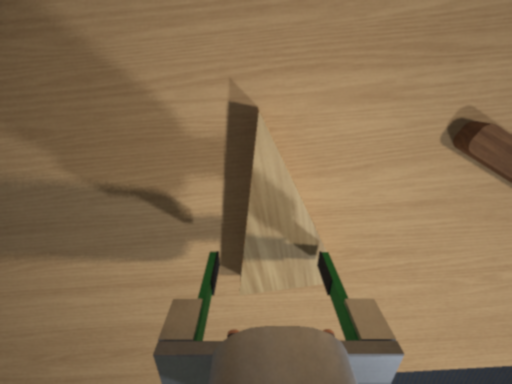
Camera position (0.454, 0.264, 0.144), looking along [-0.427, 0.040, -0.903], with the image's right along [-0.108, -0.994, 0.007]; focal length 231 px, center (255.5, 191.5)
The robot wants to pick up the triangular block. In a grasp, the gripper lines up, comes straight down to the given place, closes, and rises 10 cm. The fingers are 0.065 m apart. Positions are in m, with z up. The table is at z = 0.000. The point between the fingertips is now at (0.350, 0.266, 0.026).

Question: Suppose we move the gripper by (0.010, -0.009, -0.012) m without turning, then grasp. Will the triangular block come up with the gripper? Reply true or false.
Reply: true
